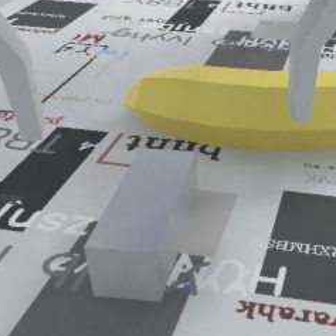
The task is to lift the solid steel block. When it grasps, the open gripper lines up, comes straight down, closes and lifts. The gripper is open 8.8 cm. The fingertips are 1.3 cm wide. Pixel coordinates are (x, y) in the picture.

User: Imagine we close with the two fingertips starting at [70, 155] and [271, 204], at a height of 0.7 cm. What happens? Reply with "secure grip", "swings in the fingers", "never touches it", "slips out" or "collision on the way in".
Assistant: secure grip
